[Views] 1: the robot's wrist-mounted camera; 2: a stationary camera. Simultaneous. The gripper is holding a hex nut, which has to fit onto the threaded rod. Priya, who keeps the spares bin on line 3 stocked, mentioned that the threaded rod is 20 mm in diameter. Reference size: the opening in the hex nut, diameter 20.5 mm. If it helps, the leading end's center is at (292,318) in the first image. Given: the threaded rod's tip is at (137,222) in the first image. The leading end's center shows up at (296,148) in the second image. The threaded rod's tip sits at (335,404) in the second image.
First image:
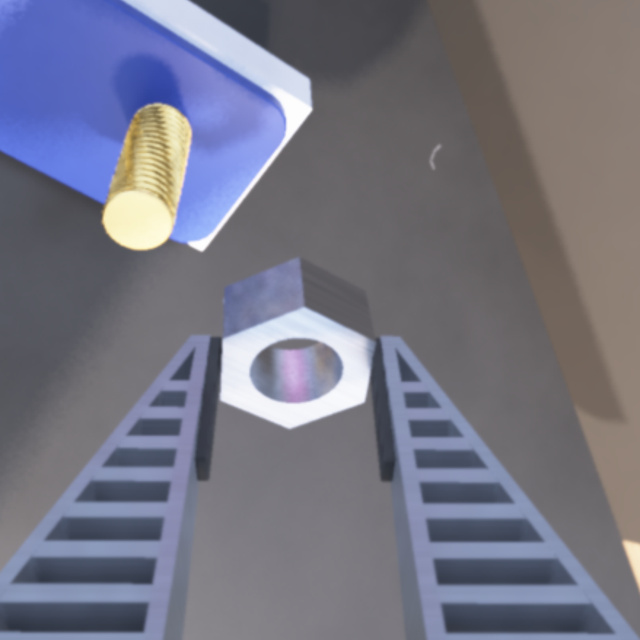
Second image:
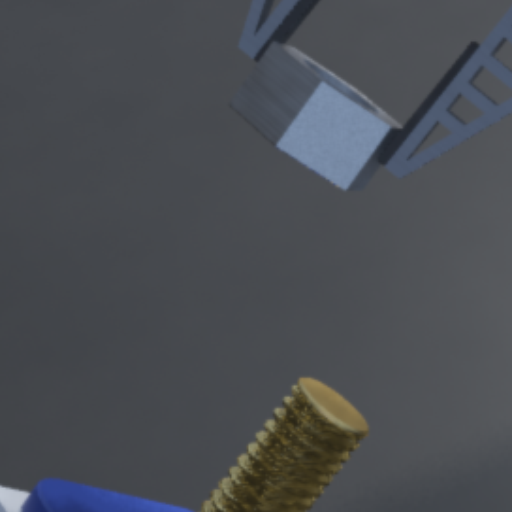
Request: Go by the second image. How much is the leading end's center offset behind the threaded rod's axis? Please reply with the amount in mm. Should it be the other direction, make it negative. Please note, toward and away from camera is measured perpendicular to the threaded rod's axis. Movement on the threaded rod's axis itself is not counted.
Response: 4.0
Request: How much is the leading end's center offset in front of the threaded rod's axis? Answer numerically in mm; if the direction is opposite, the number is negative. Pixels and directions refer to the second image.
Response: -4.0
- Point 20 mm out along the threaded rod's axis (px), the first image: (126,267)
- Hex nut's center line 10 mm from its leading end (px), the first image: (294,349)
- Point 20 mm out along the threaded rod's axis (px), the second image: (391,331)
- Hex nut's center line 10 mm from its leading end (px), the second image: (322,111)
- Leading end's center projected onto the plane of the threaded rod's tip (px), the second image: (189,286)
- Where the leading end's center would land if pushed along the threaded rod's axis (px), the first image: (290,224)
